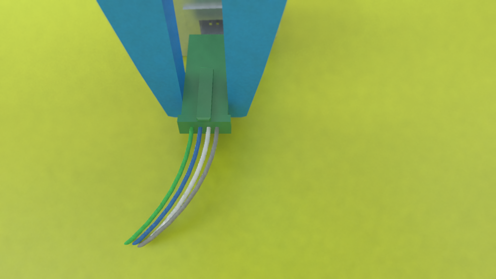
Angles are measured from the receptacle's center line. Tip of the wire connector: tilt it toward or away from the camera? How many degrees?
Away, 3°
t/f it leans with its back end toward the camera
false
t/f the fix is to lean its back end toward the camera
true
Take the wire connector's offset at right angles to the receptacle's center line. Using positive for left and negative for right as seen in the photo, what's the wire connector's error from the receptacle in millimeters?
+2.7 mm
